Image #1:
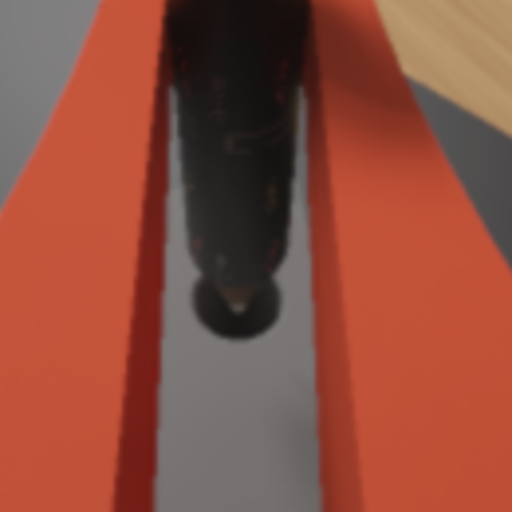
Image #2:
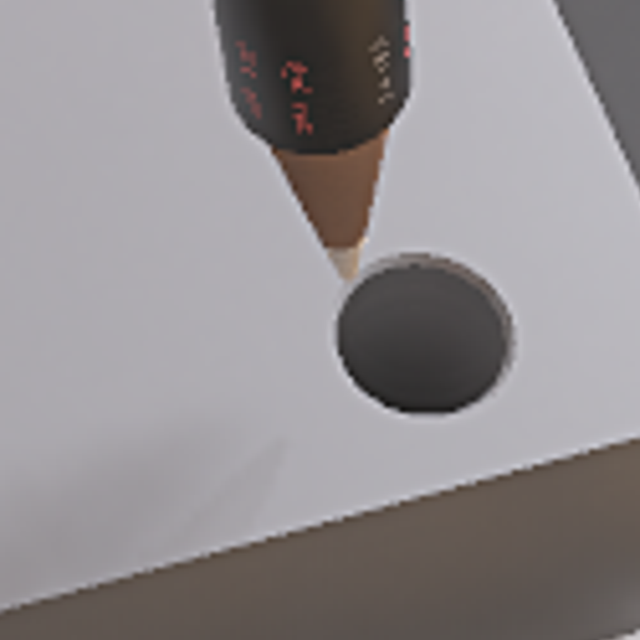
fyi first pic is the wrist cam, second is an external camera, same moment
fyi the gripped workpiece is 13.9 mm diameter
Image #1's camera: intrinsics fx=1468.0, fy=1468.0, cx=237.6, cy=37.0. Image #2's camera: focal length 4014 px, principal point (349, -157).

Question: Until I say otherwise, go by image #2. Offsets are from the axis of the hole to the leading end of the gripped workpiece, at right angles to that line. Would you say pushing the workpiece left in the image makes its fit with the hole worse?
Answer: Yes
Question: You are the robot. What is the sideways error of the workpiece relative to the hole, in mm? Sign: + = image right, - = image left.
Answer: -7.1 mm
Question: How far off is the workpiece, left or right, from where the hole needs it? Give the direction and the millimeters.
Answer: 7.1 mm left
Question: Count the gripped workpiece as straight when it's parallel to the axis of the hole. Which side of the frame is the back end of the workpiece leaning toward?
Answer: Left
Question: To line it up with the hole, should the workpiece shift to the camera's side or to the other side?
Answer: the other side
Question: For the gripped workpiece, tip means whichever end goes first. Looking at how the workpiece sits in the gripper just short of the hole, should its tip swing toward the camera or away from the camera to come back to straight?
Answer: Its tip should swing 4° toward the camera.
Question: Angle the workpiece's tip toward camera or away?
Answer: toward
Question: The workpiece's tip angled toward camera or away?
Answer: away
